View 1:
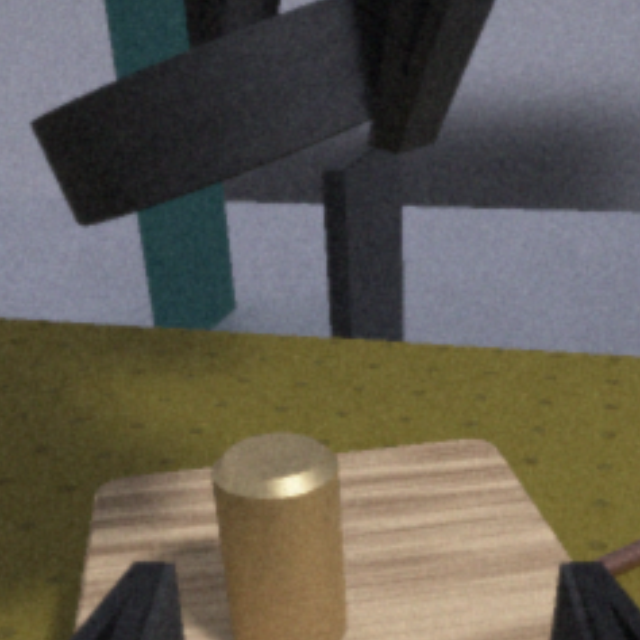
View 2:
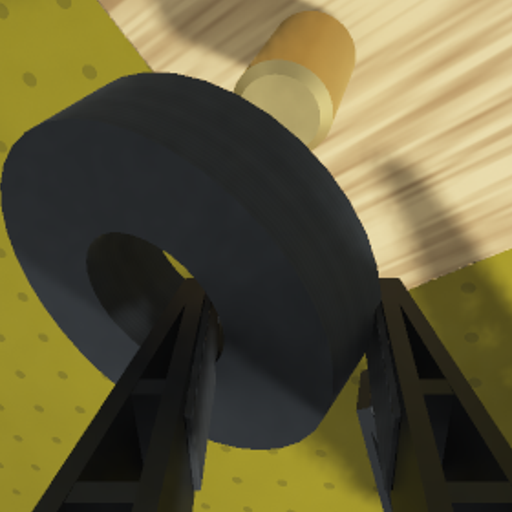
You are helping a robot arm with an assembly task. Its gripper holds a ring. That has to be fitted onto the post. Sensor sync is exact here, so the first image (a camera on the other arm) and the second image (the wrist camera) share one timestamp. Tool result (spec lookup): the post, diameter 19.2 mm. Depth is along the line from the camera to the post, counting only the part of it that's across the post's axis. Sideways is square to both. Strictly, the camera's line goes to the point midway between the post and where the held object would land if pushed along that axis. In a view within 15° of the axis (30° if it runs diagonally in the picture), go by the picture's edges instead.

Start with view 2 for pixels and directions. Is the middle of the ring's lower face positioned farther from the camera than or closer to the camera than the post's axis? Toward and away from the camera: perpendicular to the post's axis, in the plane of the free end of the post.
closer

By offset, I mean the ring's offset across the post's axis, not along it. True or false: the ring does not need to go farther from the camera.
False

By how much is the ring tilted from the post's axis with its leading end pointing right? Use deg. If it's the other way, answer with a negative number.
14

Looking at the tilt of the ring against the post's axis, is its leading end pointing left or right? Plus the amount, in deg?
14° right

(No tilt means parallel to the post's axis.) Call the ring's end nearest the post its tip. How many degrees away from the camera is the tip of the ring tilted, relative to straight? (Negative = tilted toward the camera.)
-12°

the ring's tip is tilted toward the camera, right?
yes
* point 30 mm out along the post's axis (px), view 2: (232, 198)
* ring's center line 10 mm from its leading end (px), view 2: (165, 292)
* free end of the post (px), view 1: (274, 455)
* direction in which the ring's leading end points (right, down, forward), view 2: [0.50, -0.55, 0.67]
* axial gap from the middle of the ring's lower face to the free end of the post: 42.6 mm
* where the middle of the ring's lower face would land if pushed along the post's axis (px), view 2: (285, 112)
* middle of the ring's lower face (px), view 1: (255, 154)
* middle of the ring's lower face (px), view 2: (213, 245)
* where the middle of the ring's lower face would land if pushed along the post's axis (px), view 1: (282, 454)
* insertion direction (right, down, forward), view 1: [0.03, 0.86, 0.50]
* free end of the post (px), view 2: (279, 114)

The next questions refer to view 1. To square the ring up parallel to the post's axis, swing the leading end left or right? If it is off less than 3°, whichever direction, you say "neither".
left
